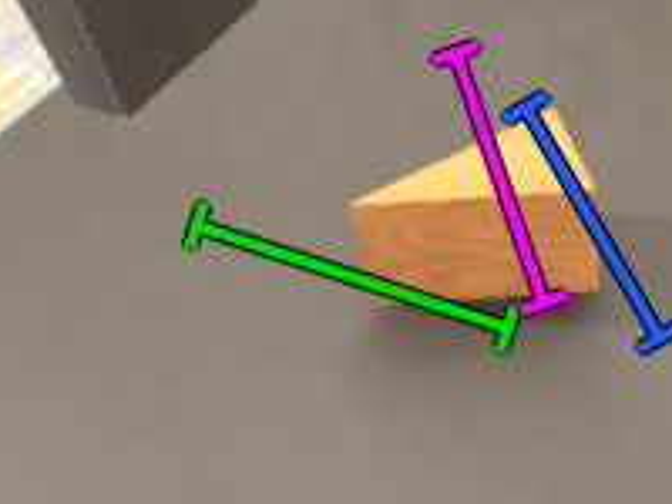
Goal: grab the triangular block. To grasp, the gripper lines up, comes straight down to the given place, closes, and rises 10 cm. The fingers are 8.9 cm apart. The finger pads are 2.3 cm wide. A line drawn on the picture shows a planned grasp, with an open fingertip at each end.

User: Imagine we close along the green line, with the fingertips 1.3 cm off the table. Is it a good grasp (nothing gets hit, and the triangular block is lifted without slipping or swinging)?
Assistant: No
